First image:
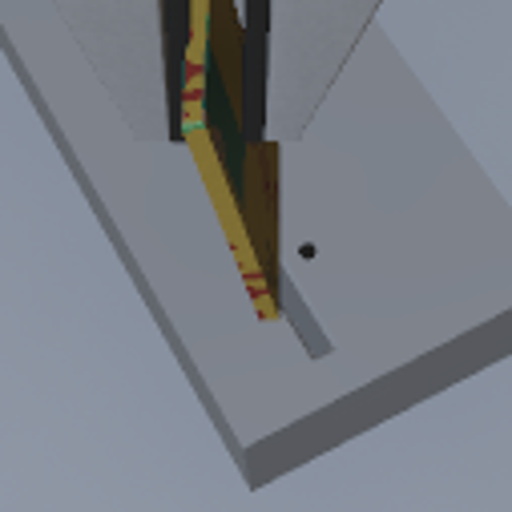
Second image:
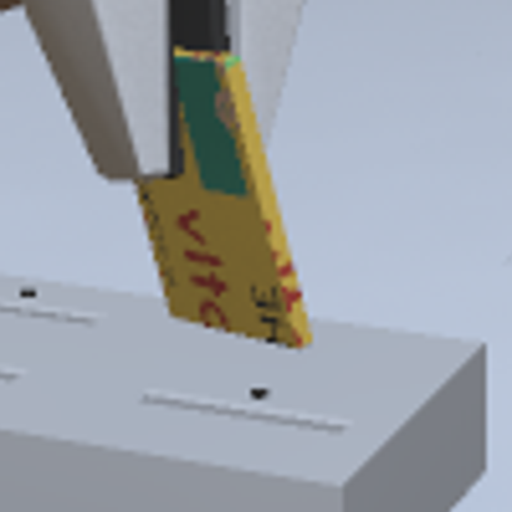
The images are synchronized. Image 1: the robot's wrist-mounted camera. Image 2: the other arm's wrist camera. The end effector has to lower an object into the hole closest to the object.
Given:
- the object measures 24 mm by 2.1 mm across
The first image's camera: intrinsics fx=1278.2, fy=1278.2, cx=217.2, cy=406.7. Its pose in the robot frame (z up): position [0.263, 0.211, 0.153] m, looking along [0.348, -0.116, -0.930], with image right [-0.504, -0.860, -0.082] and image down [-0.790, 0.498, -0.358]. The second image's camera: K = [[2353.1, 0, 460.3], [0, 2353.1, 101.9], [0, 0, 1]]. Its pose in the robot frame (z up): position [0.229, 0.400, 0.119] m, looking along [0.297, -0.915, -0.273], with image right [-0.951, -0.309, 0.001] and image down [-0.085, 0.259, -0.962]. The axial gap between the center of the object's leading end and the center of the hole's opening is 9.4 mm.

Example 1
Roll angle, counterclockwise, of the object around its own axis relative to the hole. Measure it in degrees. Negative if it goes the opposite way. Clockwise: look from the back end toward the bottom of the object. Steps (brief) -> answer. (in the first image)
Across its bottom, its midline runs from (261, 232) to (279, 230)
Matched to the hole, that would run from (262, 235) to (278, 226)
So it's rolled about 28° clockwise
Final answer: -28
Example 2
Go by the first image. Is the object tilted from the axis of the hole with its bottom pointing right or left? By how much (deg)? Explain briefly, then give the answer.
Bottom at (270, 231)
30 mm back along its center line: (202, 38)
If it were straight, that would be at (256, 69)
The difference has a component of 51.5 px left
At about 10.99 px/mm, that's 51.5 / 10.99 = 4.7 mm
Its back end leans asin(4.7 / 30) = 9° that way, so its bottom points right
Final answer: 9° right
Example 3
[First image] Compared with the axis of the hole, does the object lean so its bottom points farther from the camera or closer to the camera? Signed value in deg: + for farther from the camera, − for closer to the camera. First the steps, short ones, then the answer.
Bottom at (270, 231)
30 mm back along its center line: (202, 38)
If it were straight, that would be at (256, 69)
The difference has a component of 41.1 px farther from the camera
At about 9.14 px/mm, that's 41.1 / 9.14 = 4.5 mm
Its back end leans asin(4.5 / 30) = 9° that way, so its bottom points closer to the camera
Final answer: -9
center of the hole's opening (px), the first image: (273, 269)
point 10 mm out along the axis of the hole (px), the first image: (270, 227)
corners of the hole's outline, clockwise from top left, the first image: (217, 196), (234, 187), (333, 346), (314, 355)
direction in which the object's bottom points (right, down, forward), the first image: [0.24, 0.47, 0.85]
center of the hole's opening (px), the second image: (241, 410)
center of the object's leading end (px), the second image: (239, 330)
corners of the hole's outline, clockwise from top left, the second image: (137, 398), (147, 390), (347, 422), (338, 430)
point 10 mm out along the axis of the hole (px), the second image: (238, 324)
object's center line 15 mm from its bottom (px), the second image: (205, 202)
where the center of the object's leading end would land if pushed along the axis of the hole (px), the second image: (242, 410)
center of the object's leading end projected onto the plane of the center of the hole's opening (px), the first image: (274, 269)
